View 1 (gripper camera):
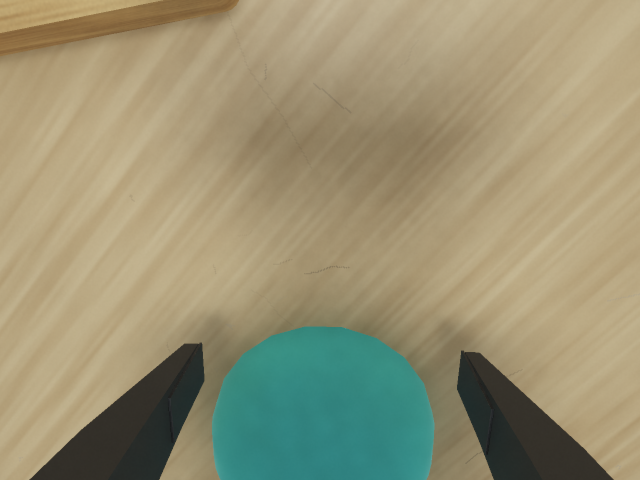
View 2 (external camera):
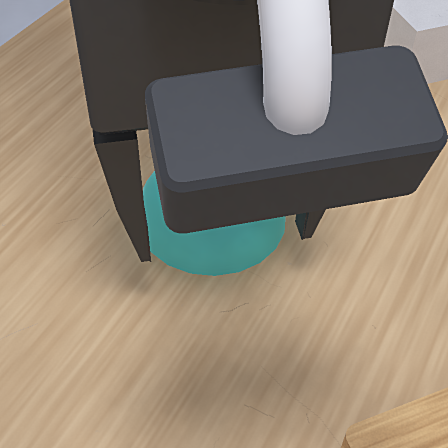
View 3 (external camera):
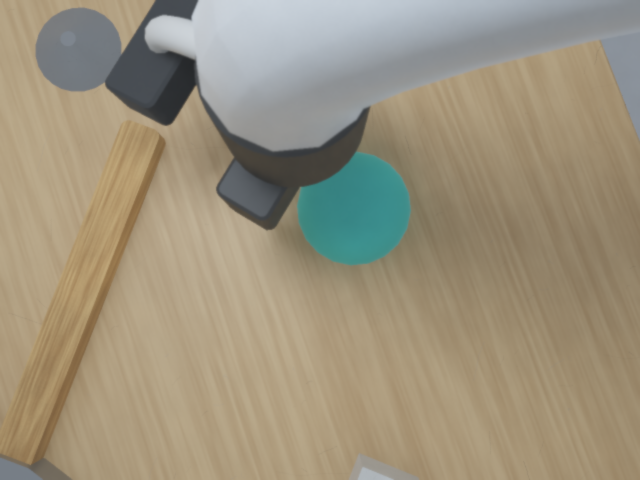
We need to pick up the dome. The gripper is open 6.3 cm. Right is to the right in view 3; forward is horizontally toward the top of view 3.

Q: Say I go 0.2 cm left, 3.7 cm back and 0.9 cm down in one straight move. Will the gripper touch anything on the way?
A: Yes.
